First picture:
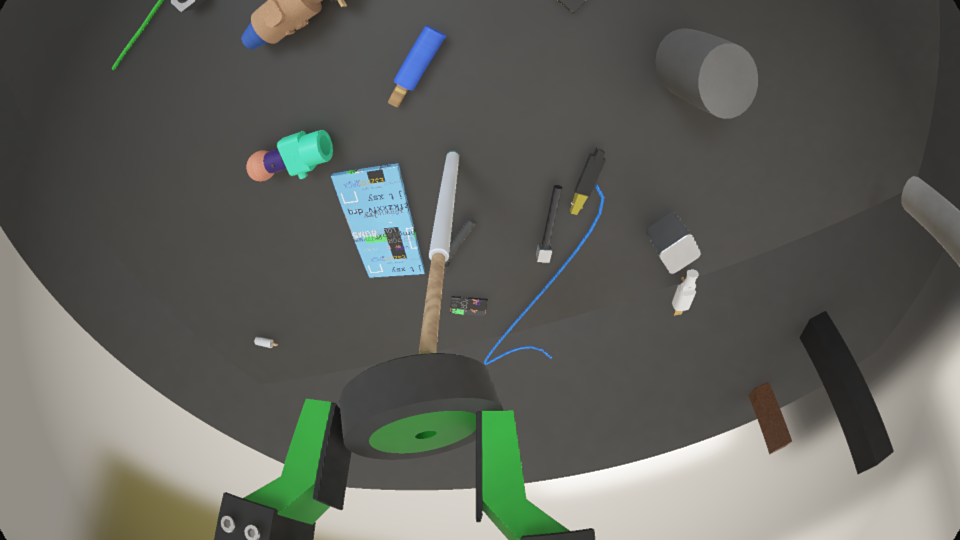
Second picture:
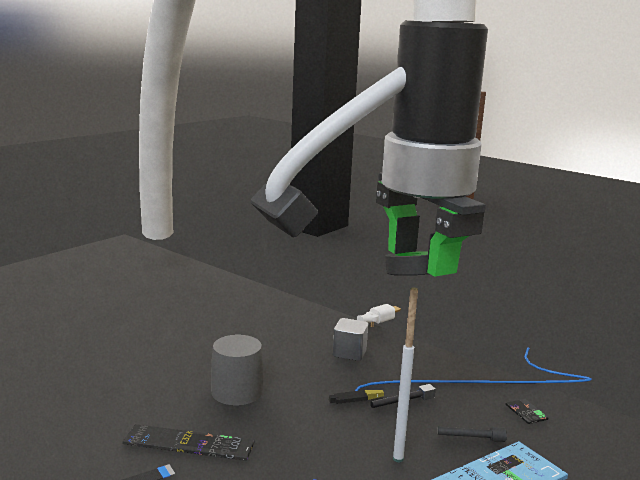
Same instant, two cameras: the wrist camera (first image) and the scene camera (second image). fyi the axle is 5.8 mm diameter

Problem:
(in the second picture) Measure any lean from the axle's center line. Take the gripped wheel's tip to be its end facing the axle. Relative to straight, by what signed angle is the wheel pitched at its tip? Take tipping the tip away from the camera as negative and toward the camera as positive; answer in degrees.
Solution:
+14°
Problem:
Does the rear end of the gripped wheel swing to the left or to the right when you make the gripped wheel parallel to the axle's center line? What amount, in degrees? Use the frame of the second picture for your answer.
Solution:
Right, 9°
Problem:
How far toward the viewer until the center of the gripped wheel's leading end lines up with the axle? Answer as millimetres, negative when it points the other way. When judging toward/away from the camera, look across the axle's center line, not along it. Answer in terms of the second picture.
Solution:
-1.7
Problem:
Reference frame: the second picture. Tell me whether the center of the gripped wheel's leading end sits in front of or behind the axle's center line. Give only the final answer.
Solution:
In front
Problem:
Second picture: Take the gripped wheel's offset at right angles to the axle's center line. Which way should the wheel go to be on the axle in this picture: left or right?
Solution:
left
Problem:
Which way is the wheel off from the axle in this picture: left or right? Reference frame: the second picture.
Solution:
right
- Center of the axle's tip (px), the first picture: [427, 354]
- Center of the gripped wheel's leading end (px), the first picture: [416, 394]
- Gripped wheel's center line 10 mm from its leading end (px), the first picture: [423, 423]
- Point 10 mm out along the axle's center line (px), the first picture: [424, 381]
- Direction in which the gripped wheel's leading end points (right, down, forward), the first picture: [-0.29, -0.67, 0.68]
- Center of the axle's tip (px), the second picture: [414, 288]
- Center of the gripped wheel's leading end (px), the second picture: [417, 271]
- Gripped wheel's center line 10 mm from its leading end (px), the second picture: [416, 258]
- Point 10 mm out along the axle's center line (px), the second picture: [415, 276]
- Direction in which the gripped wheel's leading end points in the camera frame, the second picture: [0.07, 1.00, 0.06]
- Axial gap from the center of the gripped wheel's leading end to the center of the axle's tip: 14.7 mm
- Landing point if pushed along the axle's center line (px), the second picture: [416, 289]
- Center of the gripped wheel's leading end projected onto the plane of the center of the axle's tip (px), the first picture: [420, 354]
